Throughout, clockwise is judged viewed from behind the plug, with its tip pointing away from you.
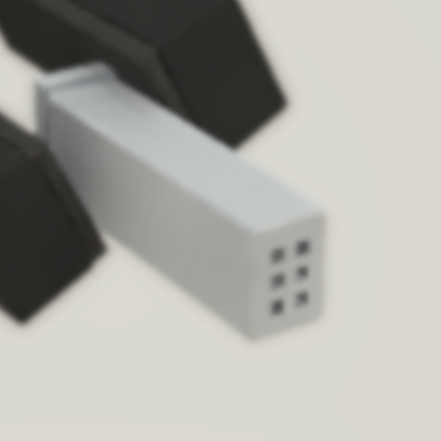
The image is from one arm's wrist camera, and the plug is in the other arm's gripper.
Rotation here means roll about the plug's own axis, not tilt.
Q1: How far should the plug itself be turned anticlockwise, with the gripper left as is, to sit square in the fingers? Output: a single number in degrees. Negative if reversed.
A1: -27

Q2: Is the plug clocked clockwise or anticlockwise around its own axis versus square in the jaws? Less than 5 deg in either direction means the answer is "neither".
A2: anticlockwise
